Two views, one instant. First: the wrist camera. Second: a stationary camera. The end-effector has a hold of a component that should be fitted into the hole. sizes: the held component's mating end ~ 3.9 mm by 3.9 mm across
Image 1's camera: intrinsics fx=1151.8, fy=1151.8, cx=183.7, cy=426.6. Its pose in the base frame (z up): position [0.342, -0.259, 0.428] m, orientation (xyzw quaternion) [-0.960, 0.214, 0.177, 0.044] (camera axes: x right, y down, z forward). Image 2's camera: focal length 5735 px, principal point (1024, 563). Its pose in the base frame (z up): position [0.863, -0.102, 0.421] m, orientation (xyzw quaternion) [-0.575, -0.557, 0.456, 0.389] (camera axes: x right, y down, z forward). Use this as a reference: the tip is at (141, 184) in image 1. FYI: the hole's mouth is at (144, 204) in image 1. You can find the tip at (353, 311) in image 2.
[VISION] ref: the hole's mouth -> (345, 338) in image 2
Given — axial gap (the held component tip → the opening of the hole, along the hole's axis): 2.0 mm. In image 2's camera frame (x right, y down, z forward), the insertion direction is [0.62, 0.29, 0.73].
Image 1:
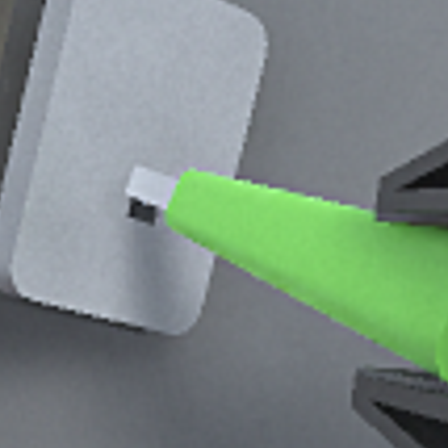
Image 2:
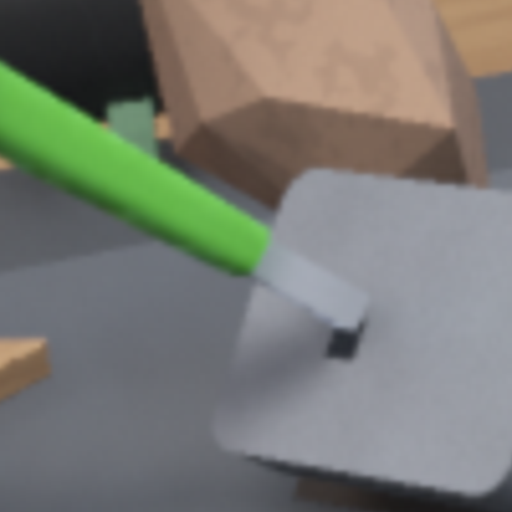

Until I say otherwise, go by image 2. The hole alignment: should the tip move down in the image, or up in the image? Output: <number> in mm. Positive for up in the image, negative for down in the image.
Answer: -2.8
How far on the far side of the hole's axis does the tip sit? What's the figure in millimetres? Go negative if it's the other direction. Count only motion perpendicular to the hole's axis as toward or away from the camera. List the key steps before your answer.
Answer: Image 2: tip at (353, 311), hole at (345, 338)
Image 1: tip at (141, 184), hole at (144, 204)
Let g be the gap along the axis, d the offset away from image 2's camera, and s the offset downward in image 2
s ≈ -2.8 mm
In image 2 it looks 0.4 mm out along the axis: 0.76 g + 0.64 d = 0.4
In image 1 it looks -2.6 mm across the axis (down is positive): 0.94 d + 0.34 s = -2.6
Solving: g = 2.0 mm, d = -1.8 mm
Answer: -1.8
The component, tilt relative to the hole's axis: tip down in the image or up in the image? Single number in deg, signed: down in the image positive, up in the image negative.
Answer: 4
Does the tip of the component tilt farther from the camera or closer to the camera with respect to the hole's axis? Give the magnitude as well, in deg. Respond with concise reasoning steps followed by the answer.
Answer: If it were straight, the component would be seen about 50° from end-on
It's seen about 59° from end-on
Its tail end leans 59 - 50 = 9° farther from the camera, so its tip points closer to the camera
Answer: closer, 9°
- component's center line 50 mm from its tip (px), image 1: (355, 266)
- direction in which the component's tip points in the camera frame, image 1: [-0.44, -0.33, 0.83]
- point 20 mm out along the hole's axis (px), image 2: (203, 274)
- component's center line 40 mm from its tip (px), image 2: (42, 137)
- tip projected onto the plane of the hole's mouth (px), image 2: (367, 318)
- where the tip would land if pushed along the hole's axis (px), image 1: (133, 183)
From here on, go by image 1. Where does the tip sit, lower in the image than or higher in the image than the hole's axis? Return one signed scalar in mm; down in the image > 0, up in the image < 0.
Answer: -2.6
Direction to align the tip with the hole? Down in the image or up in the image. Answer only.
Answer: down
